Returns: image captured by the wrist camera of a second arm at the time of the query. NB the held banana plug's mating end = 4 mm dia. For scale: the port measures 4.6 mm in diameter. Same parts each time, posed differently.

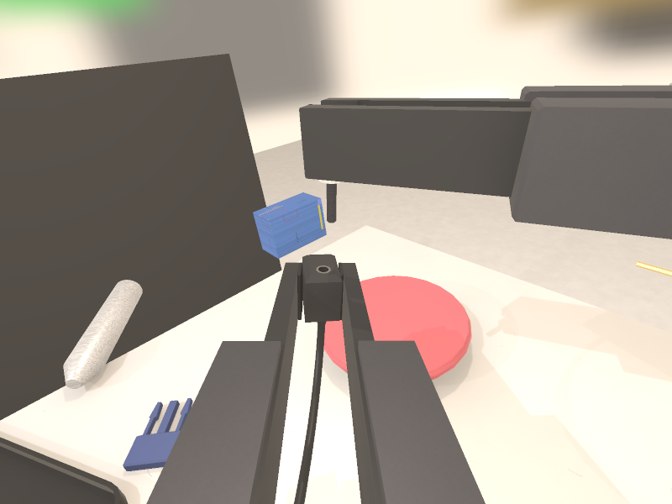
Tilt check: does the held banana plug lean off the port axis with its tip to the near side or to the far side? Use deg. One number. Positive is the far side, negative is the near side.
2

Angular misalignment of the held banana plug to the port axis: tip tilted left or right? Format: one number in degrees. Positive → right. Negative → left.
2
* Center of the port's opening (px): (323, 269)
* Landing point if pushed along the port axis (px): (329, 266)
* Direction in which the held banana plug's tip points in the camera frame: [-0.01, 0.86, 0.51]
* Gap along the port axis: 21.7 mm

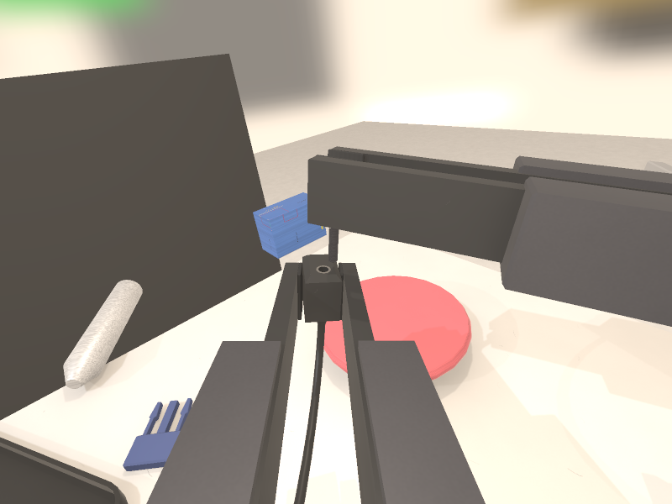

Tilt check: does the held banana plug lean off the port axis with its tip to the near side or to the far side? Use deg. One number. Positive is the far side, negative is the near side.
2

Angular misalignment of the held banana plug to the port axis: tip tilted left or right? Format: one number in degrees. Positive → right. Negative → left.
1
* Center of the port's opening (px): (323, 269)
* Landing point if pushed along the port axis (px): (332, 271)
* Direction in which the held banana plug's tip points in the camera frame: [-0.04, 0.87, 0.50]
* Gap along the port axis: 5.1 mm

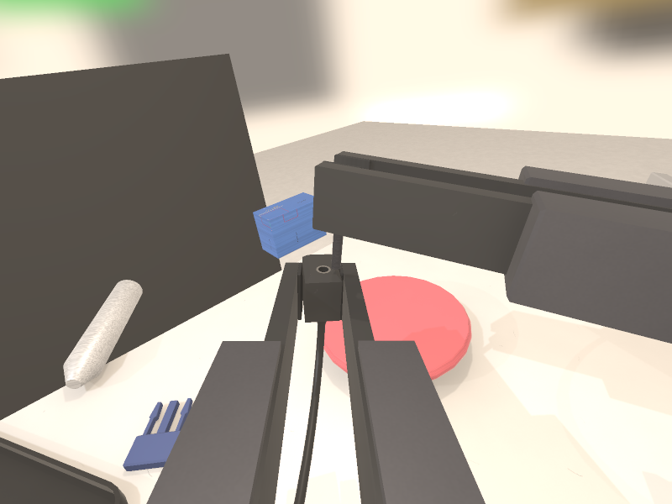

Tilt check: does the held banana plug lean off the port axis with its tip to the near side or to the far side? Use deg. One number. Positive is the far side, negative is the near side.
-3

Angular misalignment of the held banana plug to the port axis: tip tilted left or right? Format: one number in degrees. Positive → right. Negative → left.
-1
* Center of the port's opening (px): (323, 269)
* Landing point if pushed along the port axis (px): (335, 275)
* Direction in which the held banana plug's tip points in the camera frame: [-0.07, 0.91, 0.42]
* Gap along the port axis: 3.6 mm

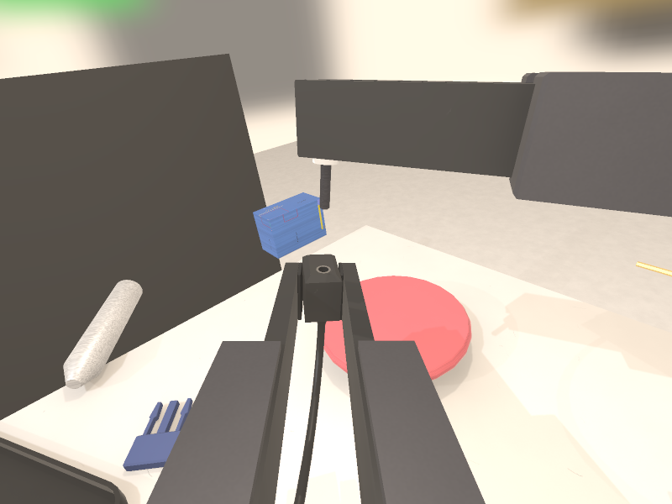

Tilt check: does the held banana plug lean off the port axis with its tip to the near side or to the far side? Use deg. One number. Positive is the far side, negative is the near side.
-3

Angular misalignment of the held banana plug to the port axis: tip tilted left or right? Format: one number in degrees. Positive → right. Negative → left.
0
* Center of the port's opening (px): (323, 269)
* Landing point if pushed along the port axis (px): (322, 270)
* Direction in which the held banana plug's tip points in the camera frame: [-0.05, 0.90, 0.43]
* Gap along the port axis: 28.7 mm

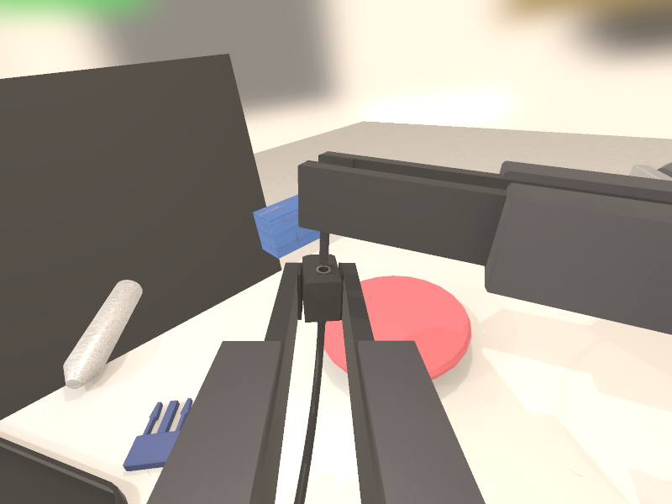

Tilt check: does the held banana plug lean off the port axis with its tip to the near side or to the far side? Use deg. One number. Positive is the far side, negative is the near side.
0

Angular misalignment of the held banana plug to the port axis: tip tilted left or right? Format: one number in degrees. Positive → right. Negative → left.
0
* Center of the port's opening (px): (323, 269)
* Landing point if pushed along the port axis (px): (323, 269)
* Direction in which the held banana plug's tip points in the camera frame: [-0.05, 0.88, 0.47]
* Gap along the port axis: 2.5 mm

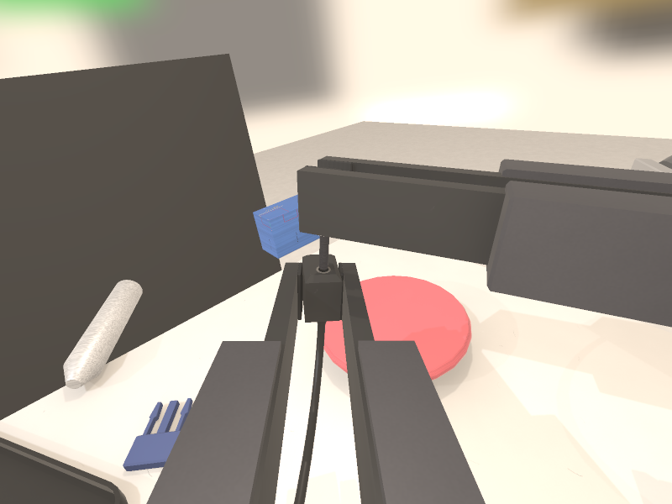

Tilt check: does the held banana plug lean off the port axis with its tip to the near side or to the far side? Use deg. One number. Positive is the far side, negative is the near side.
0

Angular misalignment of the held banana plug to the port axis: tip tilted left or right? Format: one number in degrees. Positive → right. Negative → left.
0
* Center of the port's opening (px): (323, 269)
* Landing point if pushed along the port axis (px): (323, 269)
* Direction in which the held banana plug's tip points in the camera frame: [-0.05, 0.88, 0.47]
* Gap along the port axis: 0.6 mm

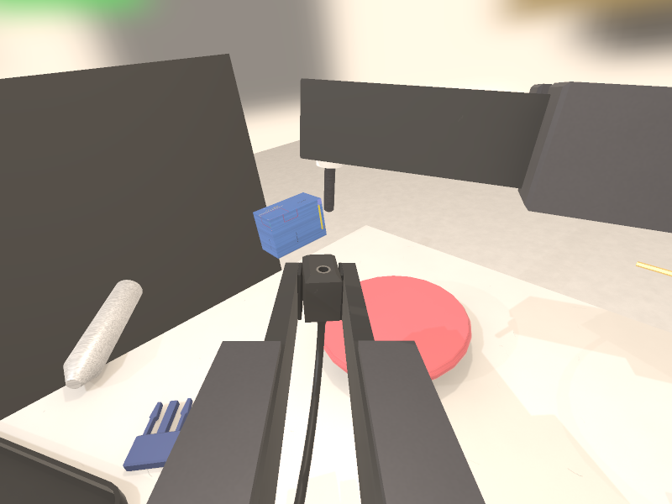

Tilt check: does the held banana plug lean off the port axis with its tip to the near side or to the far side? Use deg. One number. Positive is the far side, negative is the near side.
2

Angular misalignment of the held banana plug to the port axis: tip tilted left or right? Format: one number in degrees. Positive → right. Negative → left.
1
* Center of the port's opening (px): (323, 269)
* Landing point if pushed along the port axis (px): (326, 273)
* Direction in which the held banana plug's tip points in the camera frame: [-0.04, 0.87, 0.50]
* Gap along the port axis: 28.8 mm

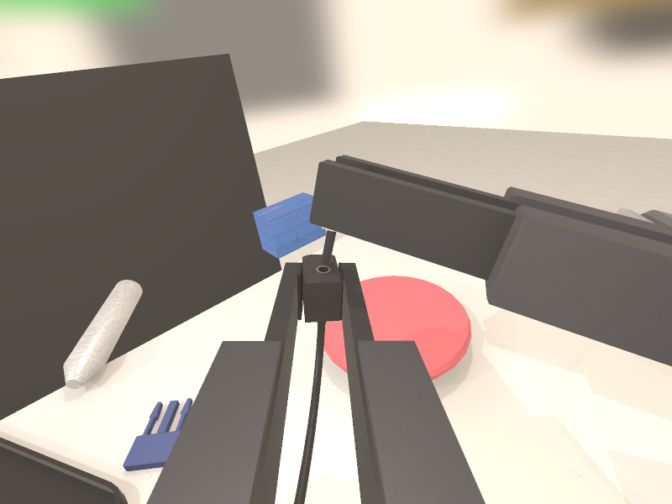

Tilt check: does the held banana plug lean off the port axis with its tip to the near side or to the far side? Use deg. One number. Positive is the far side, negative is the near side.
-2

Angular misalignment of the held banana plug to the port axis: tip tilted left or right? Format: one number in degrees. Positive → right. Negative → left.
-8
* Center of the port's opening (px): (323, 269)
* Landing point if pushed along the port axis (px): (325, 267)
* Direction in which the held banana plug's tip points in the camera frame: [-0.19, 0.89, 0.43]
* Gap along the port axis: 1.7 mm
